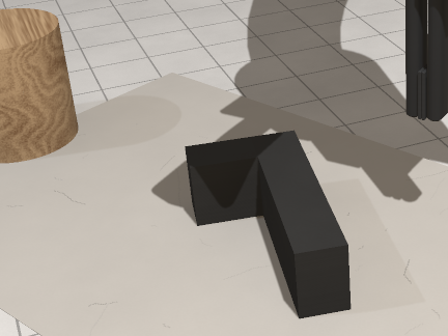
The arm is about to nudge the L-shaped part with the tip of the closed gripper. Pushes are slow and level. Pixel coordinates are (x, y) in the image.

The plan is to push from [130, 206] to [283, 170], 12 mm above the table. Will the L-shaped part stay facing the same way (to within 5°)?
No
